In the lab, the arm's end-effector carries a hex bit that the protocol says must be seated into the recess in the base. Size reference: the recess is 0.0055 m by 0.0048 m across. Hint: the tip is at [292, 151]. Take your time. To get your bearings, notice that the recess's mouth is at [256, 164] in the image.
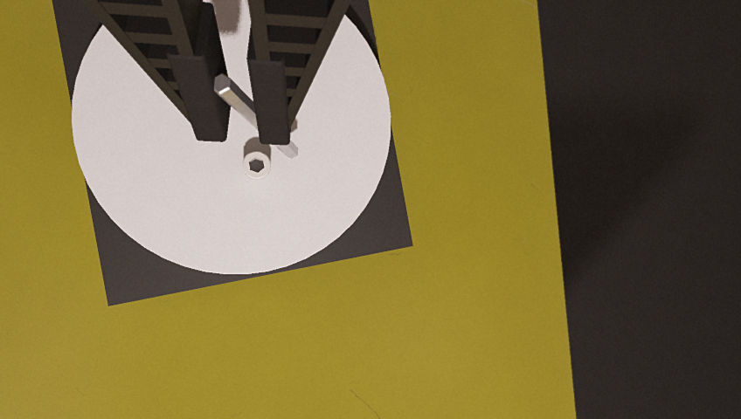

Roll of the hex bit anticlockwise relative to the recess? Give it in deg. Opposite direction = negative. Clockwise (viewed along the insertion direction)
-14
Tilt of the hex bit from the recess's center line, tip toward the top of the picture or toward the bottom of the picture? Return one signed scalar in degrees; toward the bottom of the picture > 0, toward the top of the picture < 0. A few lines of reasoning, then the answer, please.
Tip at [292, 151]
50 mm back along its center line: [236, 98]
If it were straight, that would be at [300, 125]
The difference has a component of 26.7 px toward the top of the picture
At about 4.05 px/mm, that's 26.7 / 4.05 = 6.6 mm
Its rear end leans asin(6.6 / 50) = 8° that way, so its tip points toward the bottom of the picture
Answer: 8
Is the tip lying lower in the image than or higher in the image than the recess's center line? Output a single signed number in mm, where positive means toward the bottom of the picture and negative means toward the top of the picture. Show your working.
Tip at [292, 151], recess at [256, 164]
Gap along the axis ≈ 4.0 mm
Pushed straight in, it lands at [291, 153]
Its miss has a component of 12.1 px toward the top of the picture
Scale that way ≈ 2.95 px/mm
Offset = 12.1 / 2.95 = 4.1 mm
Answer: -4.1
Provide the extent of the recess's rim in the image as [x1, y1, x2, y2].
[248, 157, 264, 172]
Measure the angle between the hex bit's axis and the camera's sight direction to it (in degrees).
22°
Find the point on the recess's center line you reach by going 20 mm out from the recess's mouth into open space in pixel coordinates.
[255, 157]
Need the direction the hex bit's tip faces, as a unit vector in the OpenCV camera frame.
[0.13, 0.16, 0.98]
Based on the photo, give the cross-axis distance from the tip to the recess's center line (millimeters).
12.3 mm
